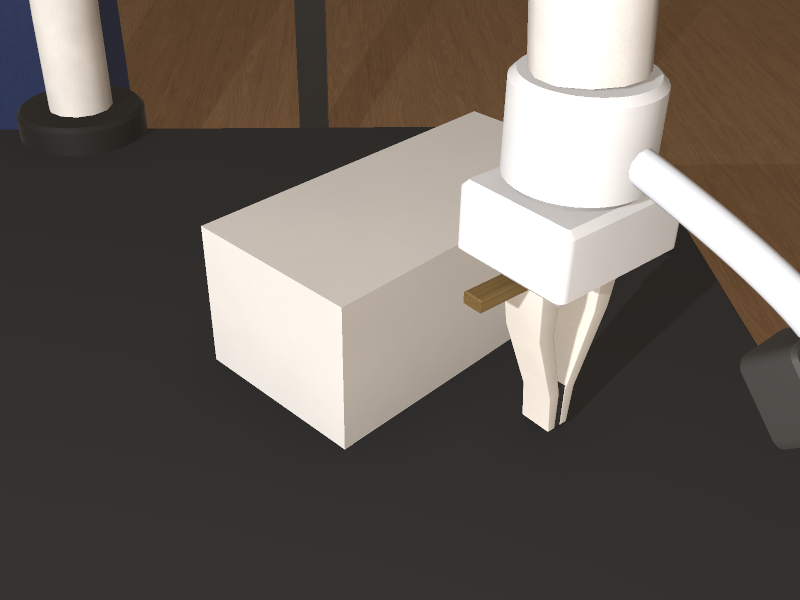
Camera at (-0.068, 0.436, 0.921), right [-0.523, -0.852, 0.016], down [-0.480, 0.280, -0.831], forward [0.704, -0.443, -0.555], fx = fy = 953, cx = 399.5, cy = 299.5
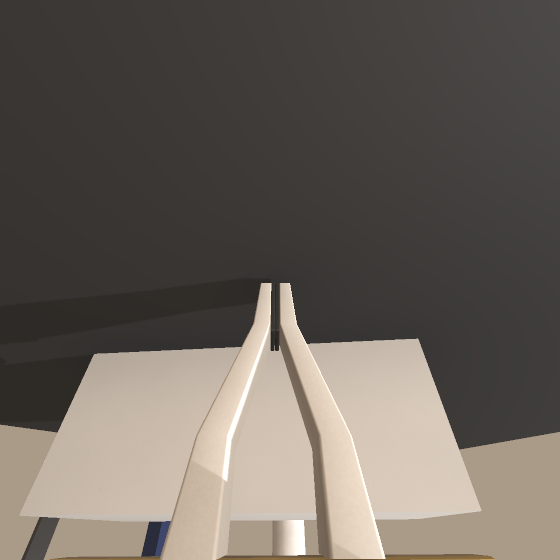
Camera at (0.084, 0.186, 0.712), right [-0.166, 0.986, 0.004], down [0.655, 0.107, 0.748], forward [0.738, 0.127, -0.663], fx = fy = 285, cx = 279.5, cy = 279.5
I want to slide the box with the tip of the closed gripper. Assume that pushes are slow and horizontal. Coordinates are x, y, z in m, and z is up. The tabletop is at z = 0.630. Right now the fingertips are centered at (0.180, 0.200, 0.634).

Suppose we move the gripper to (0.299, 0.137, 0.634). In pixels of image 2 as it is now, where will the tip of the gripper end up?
(162, 387)

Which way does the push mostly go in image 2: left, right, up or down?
left

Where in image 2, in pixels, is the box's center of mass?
(258, 438)

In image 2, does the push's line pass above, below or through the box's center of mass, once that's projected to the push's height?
Above it

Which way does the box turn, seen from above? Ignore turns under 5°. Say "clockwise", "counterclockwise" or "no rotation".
counterclockwise
